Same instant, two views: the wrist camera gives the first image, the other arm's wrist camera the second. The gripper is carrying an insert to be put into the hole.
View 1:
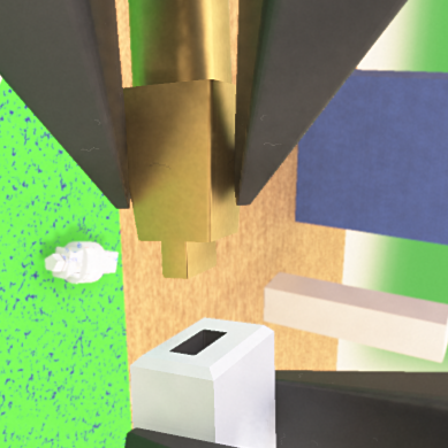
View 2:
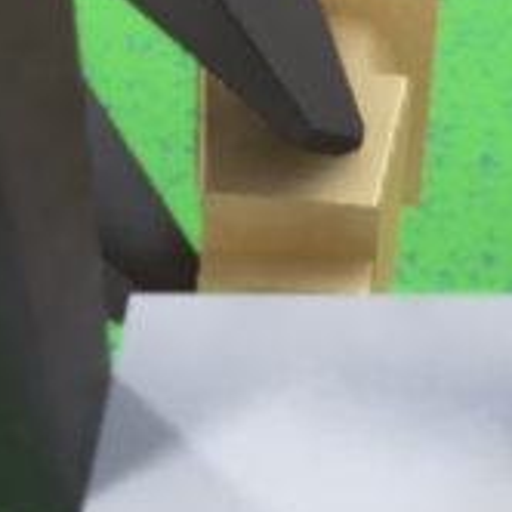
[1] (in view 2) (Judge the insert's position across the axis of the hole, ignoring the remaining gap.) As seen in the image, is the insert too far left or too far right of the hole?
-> Too far left
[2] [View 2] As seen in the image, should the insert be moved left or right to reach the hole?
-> Right
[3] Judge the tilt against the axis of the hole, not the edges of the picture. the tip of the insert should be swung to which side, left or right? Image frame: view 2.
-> right
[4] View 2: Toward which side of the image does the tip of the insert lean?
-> Left
